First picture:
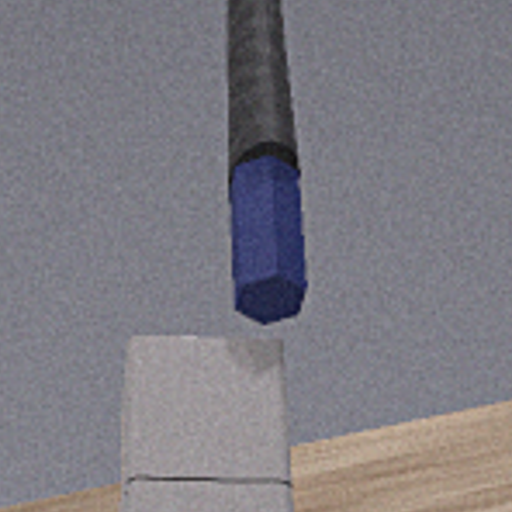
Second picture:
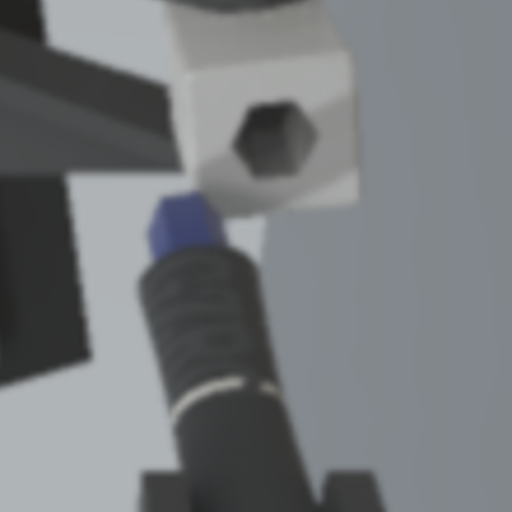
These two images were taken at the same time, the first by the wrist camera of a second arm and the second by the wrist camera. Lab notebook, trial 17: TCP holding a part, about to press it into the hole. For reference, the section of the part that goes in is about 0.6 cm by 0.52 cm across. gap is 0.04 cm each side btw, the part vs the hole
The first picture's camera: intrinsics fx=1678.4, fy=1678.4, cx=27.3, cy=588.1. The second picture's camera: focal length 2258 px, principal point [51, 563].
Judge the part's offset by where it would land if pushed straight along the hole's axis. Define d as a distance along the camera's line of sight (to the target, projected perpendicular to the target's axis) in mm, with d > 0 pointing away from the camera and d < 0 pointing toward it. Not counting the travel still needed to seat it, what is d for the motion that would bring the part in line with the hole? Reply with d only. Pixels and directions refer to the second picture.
-3.3
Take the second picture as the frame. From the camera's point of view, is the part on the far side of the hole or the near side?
The far side
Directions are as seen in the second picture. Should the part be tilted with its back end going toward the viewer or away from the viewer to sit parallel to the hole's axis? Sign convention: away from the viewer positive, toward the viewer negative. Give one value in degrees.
0
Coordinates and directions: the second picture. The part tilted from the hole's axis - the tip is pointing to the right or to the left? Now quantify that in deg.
0°
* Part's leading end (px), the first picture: [270, 300]
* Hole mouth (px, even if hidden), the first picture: [199, 388]
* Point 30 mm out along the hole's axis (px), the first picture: [192, 132]
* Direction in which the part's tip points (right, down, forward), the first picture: [-0.04, 0.83, -0.55]
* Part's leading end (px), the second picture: [184, 224]
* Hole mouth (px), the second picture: [275, 140]
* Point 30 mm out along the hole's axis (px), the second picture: [326, 273]
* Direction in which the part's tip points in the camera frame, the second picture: [-0.02, -0.45, 0.89]
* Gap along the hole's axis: 2.5 mm
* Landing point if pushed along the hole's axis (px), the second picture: [181, 214]
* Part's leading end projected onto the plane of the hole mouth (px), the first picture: [271, 324]
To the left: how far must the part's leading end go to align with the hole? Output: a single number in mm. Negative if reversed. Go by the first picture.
5.9
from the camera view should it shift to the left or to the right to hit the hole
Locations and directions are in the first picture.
to the left
